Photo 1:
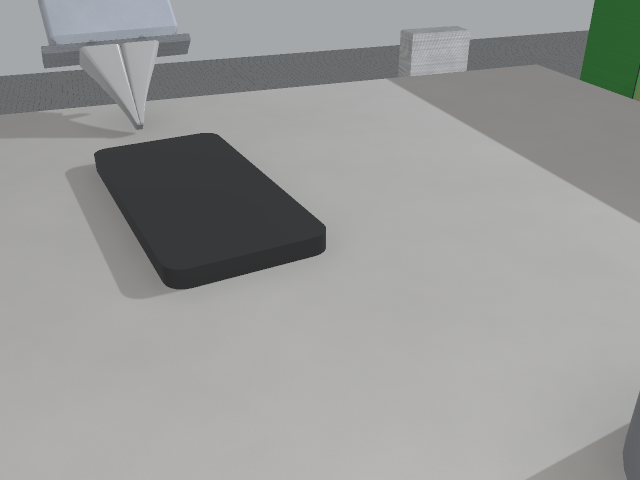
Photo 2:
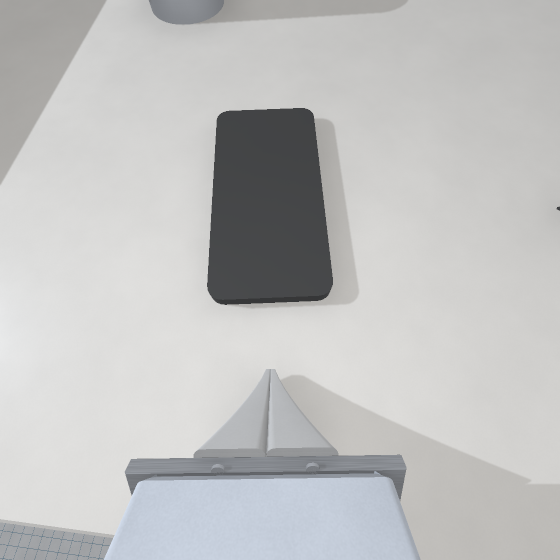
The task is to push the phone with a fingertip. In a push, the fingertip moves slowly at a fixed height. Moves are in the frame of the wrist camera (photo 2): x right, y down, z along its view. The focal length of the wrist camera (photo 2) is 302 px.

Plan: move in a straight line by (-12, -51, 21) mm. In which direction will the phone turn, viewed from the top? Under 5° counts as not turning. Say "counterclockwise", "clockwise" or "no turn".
no turn

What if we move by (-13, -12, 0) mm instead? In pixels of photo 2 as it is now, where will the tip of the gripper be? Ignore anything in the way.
(248, 352)

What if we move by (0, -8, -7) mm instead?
(270, 364)
